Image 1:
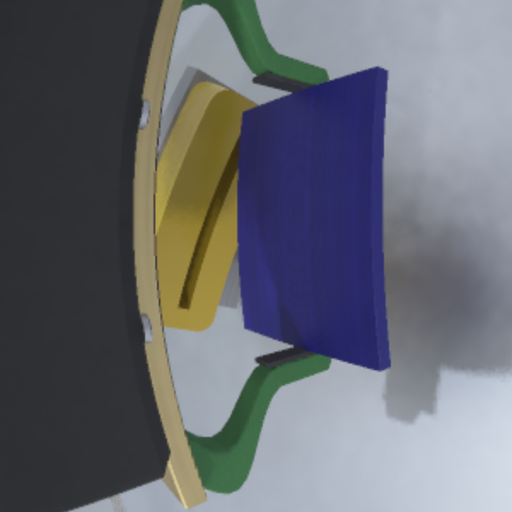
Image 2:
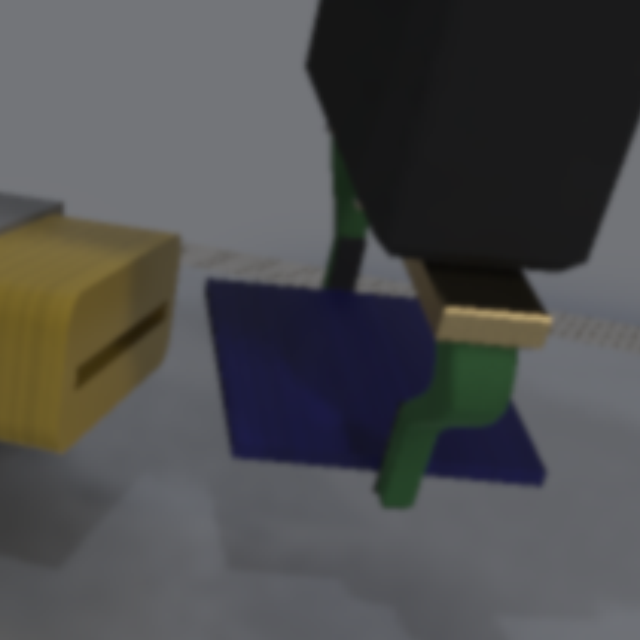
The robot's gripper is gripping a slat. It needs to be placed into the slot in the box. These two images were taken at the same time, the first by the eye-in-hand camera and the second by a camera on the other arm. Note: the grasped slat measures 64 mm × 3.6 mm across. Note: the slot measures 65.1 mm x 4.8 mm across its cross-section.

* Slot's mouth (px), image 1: (210, 220)
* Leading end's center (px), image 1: (241, 220)
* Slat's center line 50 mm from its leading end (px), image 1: (348, 219)
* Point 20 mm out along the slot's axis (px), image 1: (229, 243)
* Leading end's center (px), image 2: (217, 359)
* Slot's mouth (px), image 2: (125, 341)
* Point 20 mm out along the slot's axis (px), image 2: (220, 358)
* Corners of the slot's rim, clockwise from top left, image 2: (76, 368), (167, 299), (165, 319), (74, 392)
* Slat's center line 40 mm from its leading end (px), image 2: (409, 377)
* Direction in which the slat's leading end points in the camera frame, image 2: [-1.00, -0.09, -0.01]
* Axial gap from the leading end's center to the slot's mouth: 18.0 mm
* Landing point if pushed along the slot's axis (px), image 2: (134, 344)
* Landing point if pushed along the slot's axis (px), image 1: (224, 201)

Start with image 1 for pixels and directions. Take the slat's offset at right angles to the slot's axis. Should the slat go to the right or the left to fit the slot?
It should go to the left.

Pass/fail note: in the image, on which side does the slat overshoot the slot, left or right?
Right

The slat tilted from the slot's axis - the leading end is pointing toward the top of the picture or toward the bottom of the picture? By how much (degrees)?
Down, 12 degrees

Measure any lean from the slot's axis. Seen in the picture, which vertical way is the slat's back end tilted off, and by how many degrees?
Up, 12°

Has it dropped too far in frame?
No

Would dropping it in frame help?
Yes

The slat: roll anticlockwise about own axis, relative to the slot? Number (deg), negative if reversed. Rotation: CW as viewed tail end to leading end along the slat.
16

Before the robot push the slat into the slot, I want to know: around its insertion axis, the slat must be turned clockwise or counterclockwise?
Clockwise

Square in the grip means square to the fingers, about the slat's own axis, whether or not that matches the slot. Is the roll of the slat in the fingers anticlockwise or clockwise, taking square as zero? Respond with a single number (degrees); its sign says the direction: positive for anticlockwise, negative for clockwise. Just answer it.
0

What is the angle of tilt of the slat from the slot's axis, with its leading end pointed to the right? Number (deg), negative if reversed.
-16

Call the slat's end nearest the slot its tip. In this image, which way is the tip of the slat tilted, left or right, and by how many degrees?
Left, 16 degrees

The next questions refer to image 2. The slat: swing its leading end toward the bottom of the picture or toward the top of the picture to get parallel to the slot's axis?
Up

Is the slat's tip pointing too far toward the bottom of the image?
Yes
